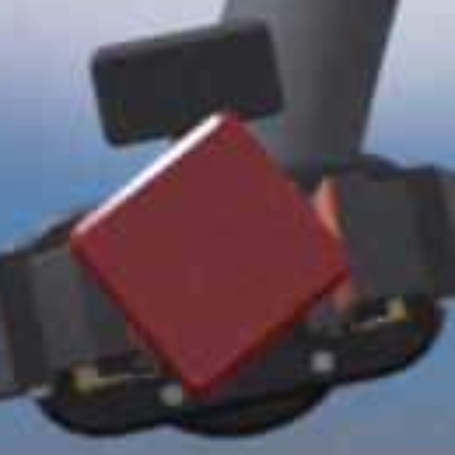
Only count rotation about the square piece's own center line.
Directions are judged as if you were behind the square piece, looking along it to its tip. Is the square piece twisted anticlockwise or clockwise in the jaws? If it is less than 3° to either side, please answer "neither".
Clockwise

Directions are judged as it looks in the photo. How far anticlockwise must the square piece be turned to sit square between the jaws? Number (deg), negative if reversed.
-27
